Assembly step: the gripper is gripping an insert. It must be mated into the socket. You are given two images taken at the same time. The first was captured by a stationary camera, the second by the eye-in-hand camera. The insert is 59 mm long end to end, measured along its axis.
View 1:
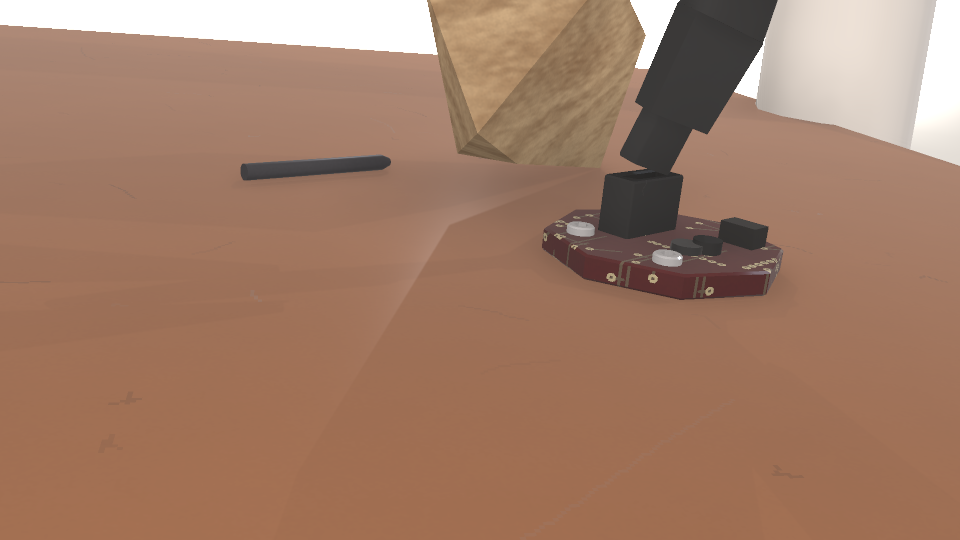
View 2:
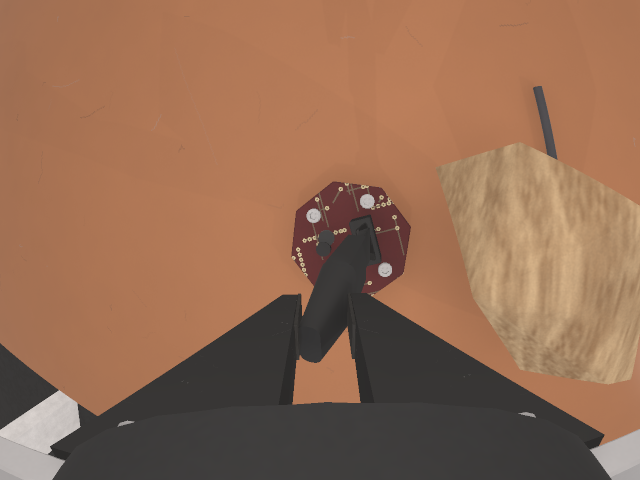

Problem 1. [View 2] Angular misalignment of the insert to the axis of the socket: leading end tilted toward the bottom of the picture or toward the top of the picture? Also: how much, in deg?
16 degrees up
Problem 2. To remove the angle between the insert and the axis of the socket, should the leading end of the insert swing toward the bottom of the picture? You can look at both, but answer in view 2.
yes
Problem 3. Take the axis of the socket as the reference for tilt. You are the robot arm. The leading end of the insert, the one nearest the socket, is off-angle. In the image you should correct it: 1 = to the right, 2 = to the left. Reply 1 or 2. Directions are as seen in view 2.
2
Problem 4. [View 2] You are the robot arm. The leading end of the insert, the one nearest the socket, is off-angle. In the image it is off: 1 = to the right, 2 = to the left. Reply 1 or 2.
1
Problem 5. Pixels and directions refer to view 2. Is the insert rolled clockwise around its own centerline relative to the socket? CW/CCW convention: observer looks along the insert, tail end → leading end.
yes
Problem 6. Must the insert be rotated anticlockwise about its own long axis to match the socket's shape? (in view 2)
yes
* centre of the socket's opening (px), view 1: [645, 174]
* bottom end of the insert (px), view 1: [646, 166]
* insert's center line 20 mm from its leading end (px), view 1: [689, 83]
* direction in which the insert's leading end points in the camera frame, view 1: [-0.41, 0.86, 0.31]
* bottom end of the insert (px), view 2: [364, 243]
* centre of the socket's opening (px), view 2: [365, 242]
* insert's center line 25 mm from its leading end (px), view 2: [347, 276]
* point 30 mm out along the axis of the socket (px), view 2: [360, 258]
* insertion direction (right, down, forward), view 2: [0.17, -0.15, 0.97]
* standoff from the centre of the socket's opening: 1.8 mm
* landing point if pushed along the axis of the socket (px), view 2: [365, 242]
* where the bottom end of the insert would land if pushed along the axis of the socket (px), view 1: [645, 174]
